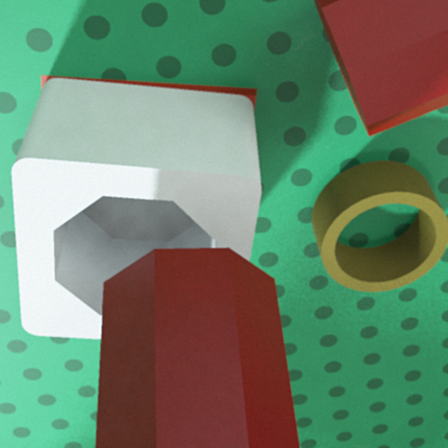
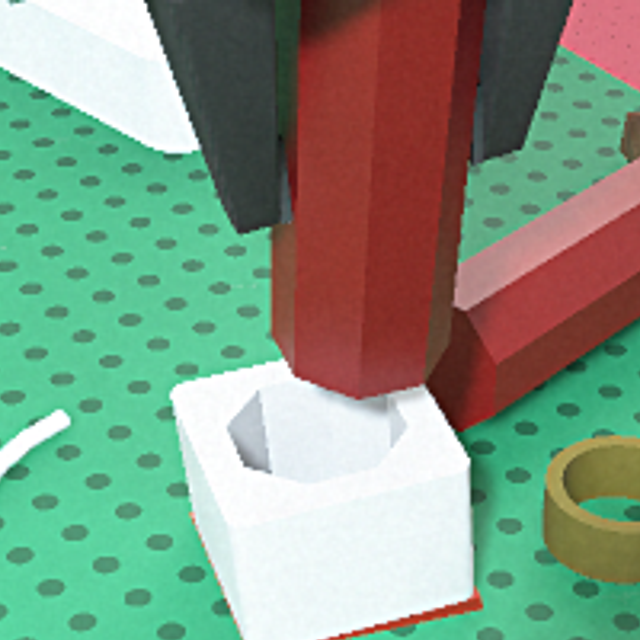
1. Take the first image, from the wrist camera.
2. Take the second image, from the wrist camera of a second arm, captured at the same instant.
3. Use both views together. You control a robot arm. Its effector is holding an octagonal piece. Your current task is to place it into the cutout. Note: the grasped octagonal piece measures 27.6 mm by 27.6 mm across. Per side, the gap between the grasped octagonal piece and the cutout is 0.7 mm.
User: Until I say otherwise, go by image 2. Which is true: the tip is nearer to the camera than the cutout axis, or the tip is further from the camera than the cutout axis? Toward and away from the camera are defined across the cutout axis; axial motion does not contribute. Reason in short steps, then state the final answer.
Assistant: Image 2: tip at [359, 337], cutout at [316, 426]
Image 1: tip at [189, 301], cutout at [134, 261]
Let g be the gap along the axis, d the offset away from image 2's camera, and s the offset to the right in image 2
s ≈ 8.8 mm
In image 2 it looks 13.9 mm out along the axis: 0.8 g + 0.6 d - 0.01 s = 13.9
In image 1 it looks 5.6 mm out along the axis: 0.66 g - 0.73 d + 0.15 s = 5.6
Solving: g = 13.0 mm, d = 5.9 mm
=> Further
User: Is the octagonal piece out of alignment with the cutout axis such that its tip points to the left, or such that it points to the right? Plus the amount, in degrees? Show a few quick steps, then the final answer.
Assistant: Tip at [359, 337]
50 mm back along its center line: [374, 72]
If it were straight, that would be at [333, 47]
The difference has a component of 37.7 px to the right
At about 6.88 px/mm, that's 37.7 / 6.88 = 5.5 mm
Its rear end leans asin(5.5 / 50) = 6° that way, so its tip points to the left
=> Left, 6°
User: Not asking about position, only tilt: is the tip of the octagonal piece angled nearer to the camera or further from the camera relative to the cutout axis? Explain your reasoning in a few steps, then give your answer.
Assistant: If it were straight, the octagonal piece would be seen about 56° from end-on
It's seen about 48° from end-on
Its rear end leans 56 - 48 = 8° nearer to the camera, so its tip points further from the camera
=> Further
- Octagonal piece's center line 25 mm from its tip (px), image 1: [196, 443]
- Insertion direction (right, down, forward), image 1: [-0.04, -0.59, 0.81]
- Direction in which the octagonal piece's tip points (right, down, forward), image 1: [-0.09, -0.72, 0.69]
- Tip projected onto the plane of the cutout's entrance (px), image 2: [365, 401]
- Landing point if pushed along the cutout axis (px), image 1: [190, 250]
